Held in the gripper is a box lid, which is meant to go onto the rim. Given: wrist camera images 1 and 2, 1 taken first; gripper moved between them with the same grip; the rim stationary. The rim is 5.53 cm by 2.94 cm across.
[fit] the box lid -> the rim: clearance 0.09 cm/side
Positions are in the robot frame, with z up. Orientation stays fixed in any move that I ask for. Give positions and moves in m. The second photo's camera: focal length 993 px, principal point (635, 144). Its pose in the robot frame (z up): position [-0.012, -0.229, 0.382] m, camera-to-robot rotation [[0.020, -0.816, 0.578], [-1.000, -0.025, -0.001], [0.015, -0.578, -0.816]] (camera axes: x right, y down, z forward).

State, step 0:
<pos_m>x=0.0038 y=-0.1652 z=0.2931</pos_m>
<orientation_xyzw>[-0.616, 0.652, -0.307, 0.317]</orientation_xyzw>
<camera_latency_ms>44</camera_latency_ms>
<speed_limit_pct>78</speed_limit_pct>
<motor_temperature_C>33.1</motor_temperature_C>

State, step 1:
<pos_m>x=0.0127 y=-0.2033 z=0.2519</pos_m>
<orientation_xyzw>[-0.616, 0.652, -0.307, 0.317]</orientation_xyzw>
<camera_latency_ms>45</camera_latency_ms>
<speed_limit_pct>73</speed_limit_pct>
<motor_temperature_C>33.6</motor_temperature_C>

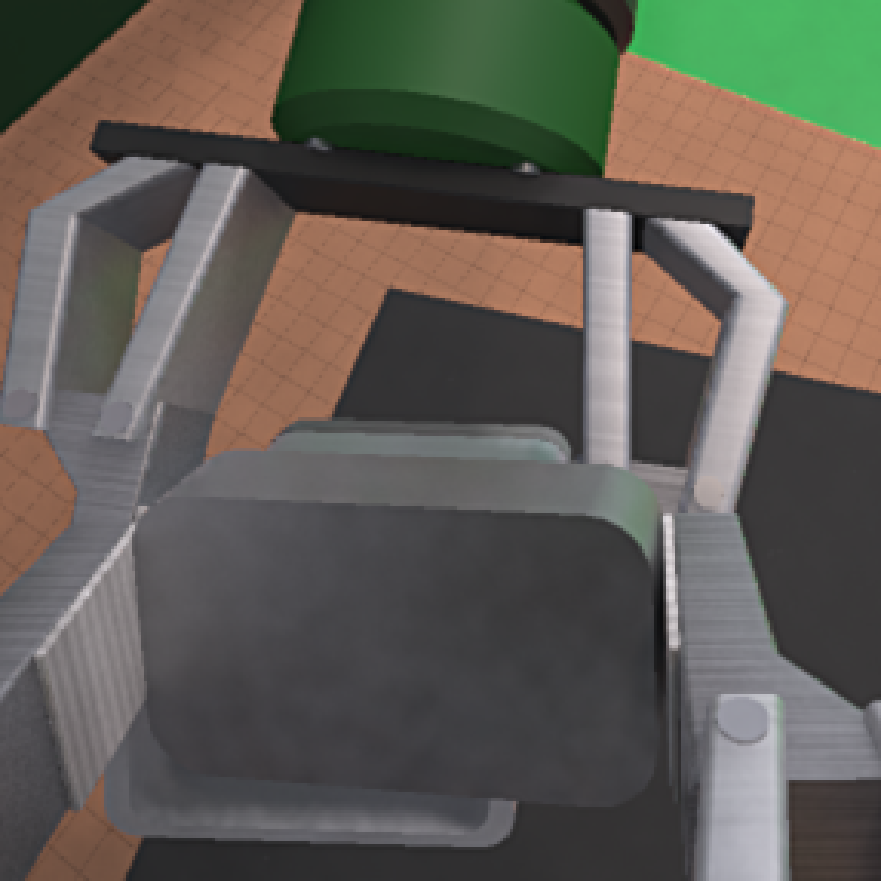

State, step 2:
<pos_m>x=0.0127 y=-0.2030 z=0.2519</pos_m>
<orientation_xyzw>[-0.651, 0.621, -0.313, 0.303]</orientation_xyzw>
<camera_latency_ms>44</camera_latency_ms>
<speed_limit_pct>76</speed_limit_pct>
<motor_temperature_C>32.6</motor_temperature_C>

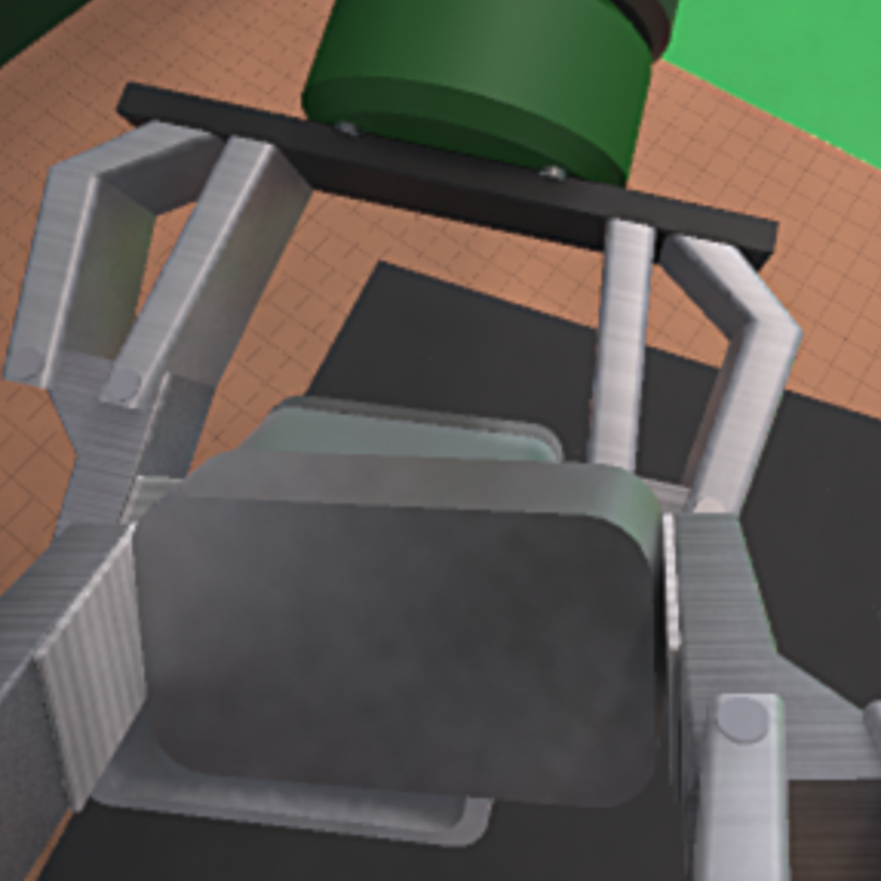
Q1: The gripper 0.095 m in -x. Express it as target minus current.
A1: x=-0.0950 y=0.0000 z=0.0000
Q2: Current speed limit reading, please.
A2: 76%
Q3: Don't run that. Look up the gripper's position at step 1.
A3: x=0.0127 y=-0.2033 z=0.2519
